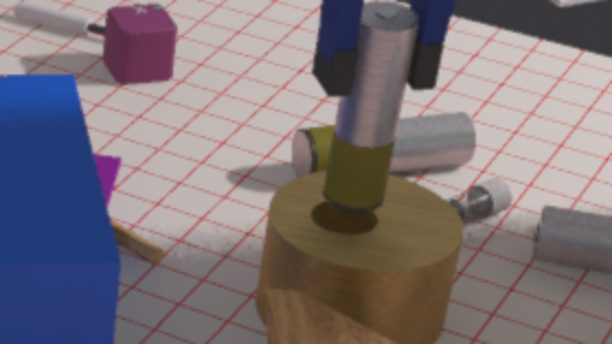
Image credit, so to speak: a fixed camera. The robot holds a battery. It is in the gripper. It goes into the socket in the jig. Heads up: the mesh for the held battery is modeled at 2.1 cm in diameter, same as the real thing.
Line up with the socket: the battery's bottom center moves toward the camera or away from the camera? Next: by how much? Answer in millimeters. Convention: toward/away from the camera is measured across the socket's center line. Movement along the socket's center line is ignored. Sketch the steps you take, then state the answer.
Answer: Bottom at (353, 196), socket at (344, 217)
Gap along the axis ≈ 6.5 mm
Pushed straight in, it lands at (350, 213)
Its miss has a component of 5.1 px away from the camera
Scale that way ≈ 1.46 px/mm
Offset = 5.1 / 1.46 = 3.5 mm
Final answer: Toward, 3.5 mm

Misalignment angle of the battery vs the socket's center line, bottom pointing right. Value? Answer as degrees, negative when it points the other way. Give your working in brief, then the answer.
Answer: Bottom at (353, 196)
50 mm back along its center line: (376, 69)
If it were straight, that would be at (375, 66)
The difference has a component of 1.5 px right
At about 3.08 px/mm, that's 1.5 / 3.08 = 0.5 mm
Its top leans asin(0.5 / 50) = 1° that way, so its bottom points left
Final answer: -1

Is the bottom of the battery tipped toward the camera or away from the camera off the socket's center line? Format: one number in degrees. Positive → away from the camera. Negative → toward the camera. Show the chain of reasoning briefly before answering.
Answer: If it were straight, the battery would be seen about 60° from end-on
It's seen about 58° from end-on
Its top leans 60 - 58 = 2° toward the camera, so its bottom points away from the camera
Final answer: 2

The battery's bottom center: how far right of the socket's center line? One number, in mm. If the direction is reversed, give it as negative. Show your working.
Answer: Bottom at (353, 196), socket at (344, 217)
Gap along the axis ≈ 6.5 mm
Pushed straight in, it lands at (350, 213)
Its miss has a component of 5.1 px right
Scale that way ≈ 2.92 px/mm
Offset = 5.1 / 2.92 = 1.7 mm
Final answer: 1.7
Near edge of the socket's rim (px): (341, 234)
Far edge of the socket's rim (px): (347, 200)
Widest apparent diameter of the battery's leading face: 61 px
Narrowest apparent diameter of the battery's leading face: 32 px
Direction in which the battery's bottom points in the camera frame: [-0.02, 0.77, 0.63]
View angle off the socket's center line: 60 degrees
